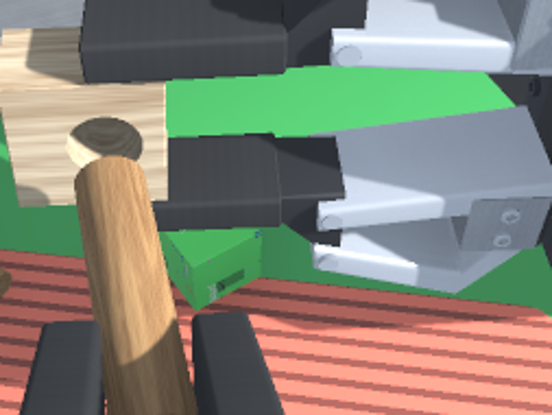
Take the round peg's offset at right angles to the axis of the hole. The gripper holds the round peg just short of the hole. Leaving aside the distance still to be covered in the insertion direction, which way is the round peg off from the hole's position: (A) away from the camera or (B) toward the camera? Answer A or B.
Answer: B
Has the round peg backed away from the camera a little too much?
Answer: No
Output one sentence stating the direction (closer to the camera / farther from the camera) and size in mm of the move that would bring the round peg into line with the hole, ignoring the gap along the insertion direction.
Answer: Move it 1.9 mm farther from the camera.
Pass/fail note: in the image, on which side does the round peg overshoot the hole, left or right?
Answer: Right
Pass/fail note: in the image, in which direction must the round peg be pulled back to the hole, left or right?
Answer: Left
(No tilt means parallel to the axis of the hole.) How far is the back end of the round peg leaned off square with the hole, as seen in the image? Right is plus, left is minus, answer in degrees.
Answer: 7°
